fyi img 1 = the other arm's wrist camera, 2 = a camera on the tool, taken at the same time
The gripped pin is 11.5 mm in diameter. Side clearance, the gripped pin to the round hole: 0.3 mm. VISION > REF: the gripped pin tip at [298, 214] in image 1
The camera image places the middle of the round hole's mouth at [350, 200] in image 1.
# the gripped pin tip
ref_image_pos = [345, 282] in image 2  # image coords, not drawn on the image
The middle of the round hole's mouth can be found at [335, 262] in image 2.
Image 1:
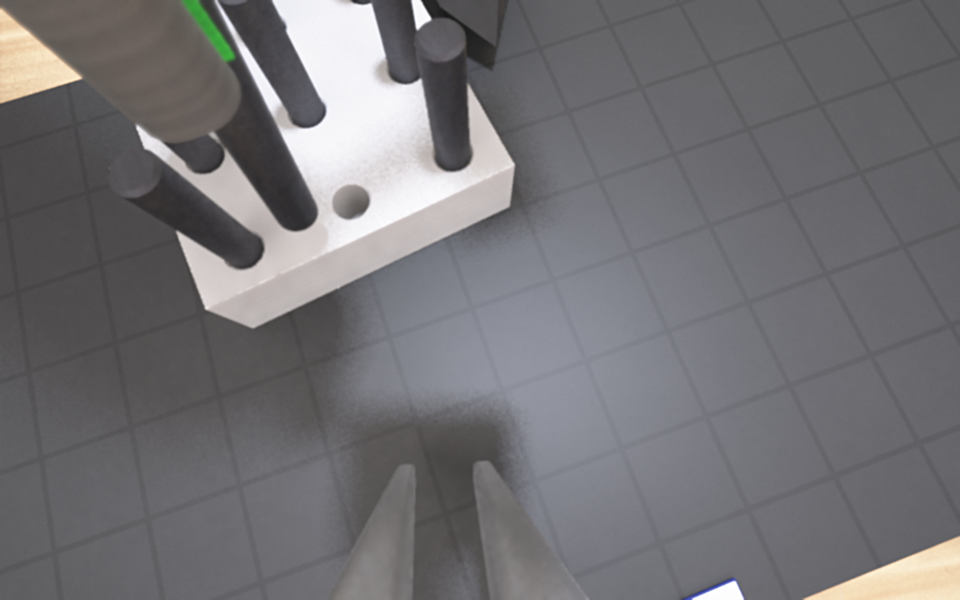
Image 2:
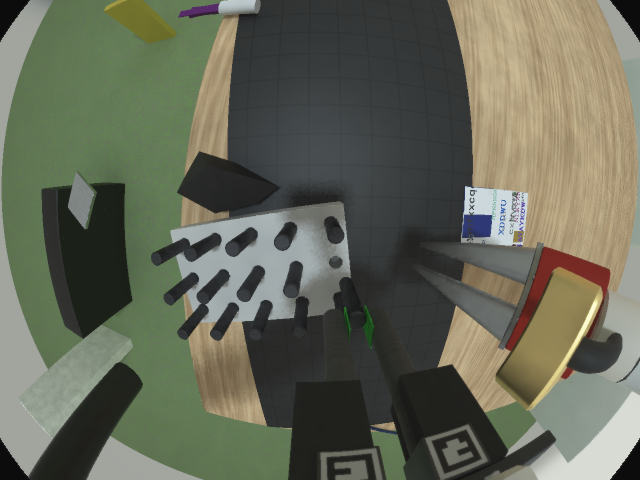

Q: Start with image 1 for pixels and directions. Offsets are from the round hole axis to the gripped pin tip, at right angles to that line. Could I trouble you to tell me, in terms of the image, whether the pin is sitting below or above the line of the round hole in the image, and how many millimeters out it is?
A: Below, 11 mm
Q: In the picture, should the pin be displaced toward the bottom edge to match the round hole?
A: No
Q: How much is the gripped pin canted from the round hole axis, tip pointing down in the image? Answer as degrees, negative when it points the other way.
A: 3
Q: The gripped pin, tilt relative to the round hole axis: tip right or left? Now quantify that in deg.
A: Left, 5°
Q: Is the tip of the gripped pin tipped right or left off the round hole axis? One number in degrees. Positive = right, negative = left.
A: -5
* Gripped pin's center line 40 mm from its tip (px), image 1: [243, 122]
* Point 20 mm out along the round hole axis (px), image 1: [331, 169]
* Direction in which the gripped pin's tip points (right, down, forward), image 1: [-0.06, 0.29, 0.96]
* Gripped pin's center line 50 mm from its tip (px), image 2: [352, 306]
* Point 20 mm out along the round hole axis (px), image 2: [337, 270]
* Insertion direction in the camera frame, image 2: [-0.02, -0.23, 0.97]
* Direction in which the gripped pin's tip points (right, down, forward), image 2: [0.01, -0.13, 0.99]
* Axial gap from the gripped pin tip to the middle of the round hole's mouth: 16 mm
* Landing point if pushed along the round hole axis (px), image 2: [343, 275]
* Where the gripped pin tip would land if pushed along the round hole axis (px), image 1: [316, 235]
